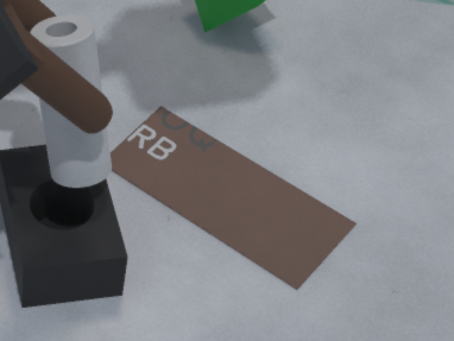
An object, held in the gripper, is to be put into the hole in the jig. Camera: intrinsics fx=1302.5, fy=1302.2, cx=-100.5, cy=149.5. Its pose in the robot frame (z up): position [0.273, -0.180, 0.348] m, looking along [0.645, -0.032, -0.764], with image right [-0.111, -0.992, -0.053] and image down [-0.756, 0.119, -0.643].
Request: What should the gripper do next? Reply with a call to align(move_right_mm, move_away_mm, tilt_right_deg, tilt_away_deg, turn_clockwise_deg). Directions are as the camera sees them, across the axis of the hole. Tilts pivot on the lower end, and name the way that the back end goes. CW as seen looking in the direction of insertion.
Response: align(-5.2, -6.0, 10, -17, 0)
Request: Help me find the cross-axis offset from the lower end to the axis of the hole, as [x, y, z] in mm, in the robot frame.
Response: [-4.5, 6.5, 0.0]
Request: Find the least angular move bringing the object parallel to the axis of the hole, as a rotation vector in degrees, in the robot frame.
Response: [6, -19, 0]
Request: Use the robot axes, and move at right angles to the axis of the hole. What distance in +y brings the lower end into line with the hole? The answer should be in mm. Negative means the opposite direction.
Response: 7
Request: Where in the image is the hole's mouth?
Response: (61, 204)
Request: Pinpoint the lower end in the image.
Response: (81, 170)
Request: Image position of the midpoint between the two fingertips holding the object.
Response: (70, 72)
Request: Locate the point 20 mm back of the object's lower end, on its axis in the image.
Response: (73, 115)
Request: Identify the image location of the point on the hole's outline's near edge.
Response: (59, 229)
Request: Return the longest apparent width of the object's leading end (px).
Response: 61
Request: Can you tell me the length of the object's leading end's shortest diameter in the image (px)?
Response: 33
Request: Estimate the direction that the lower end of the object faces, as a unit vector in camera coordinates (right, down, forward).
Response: [0.19, 0.84, 0.51]
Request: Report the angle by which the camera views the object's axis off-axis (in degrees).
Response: 57
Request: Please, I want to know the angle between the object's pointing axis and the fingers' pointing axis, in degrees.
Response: 38
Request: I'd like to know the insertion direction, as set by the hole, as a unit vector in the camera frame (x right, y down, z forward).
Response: [0.05, 0.64, 0.76]
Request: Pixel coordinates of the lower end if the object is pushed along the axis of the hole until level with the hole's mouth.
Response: (79, 190)
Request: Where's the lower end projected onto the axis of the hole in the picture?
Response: (63, 183)
